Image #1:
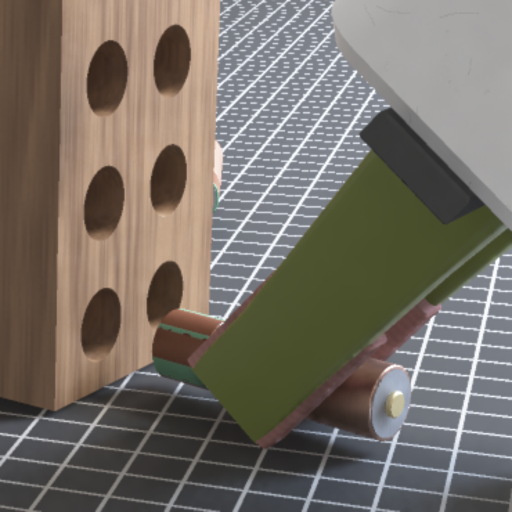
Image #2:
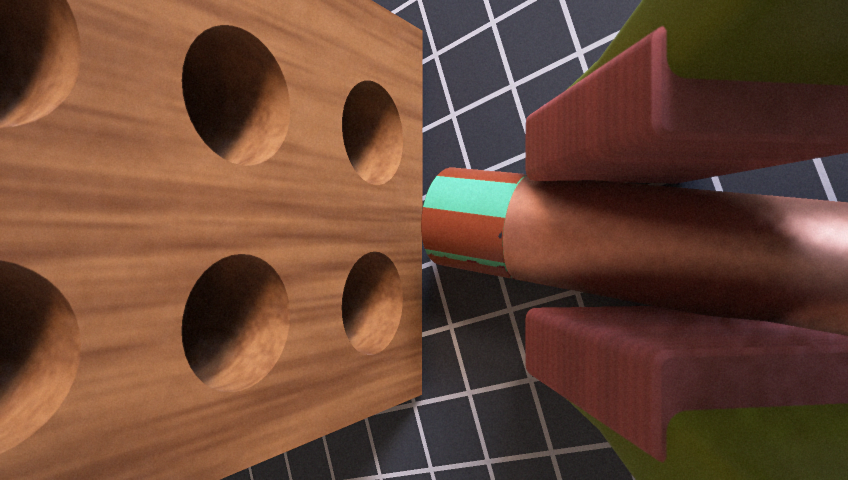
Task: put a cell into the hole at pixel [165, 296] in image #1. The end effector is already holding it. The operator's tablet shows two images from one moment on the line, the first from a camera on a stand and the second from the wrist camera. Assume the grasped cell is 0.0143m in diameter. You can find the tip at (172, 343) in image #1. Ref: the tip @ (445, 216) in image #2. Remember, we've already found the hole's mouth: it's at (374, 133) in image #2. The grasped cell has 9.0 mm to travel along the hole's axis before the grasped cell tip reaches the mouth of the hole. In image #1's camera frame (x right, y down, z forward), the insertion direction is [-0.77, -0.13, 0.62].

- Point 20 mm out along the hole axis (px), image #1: (251, 314)
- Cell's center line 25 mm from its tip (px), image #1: (276, 371)
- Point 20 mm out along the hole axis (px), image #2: (500, 118)
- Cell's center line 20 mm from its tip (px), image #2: (579, 235)
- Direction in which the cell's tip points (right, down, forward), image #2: [-0.84, -0.14, 0.52]
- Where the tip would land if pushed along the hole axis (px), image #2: (394, 217)
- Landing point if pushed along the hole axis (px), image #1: (134, 334)

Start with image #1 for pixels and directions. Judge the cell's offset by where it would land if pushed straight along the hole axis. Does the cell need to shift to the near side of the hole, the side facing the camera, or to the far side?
far

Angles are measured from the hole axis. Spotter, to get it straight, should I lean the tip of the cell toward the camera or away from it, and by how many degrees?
Toward the camera, 8°

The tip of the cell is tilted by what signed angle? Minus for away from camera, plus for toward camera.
-8°
